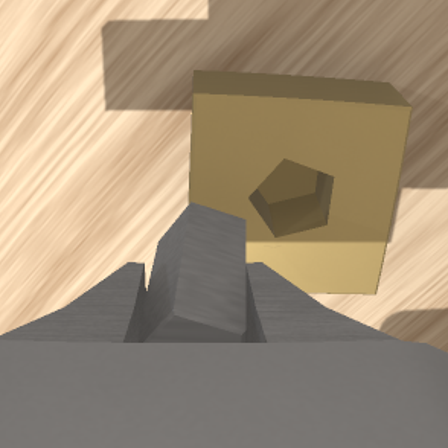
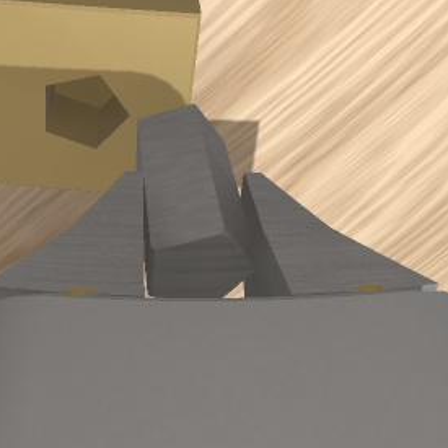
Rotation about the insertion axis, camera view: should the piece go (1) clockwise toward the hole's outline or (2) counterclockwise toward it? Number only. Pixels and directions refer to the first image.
1
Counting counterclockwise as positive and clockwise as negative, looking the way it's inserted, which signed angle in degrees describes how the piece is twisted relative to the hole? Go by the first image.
2°
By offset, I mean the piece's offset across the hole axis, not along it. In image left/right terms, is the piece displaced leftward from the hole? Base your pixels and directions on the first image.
Yes
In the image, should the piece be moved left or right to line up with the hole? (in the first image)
Right
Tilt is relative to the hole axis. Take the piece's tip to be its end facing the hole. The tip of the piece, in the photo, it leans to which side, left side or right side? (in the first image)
right
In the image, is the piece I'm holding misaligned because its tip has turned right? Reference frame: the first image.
Yes
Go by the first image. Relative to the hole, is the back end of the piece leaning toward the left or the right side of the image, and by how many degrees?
Toward the left side, 4 degrees
